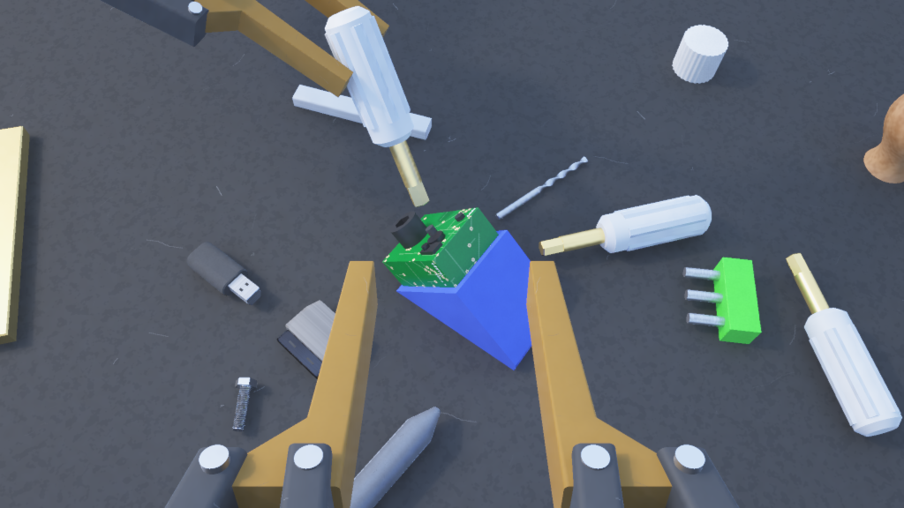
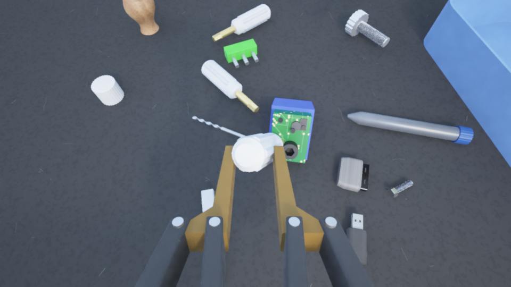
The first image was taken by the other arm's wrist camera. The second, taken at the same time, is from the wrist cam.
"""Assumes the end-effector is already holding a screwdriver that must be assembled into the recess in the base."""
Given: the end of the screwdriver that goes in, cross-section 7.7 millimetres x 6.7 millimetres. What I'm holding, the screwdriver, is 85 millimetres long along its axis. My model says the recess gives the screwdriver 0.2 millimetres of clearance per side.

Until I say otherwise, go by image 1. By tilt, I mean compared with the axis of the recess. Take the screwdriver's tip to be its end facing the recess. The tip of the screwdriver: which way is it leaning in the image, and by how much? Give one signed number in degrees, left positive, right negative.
15°
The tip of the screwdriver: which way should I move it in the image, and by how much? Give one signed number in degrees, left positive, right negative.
-15°
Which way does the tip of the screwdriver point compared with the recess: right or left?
Left
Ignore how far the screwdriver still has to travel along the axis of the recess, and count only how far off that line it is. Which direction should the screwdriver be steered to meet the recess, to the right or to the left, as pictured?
It should be steered to the left.
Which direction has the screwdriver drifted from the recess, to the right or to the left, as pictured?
It has drifted to the right.
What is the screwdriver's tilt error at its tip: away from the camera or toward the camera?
The tip is off by 6° away from the camera.
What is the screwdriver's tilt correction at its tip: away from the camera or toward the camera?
The tip needs 6° toward the camera.
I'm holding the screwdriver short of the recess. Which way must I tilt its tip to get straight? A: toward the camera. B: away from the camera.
A
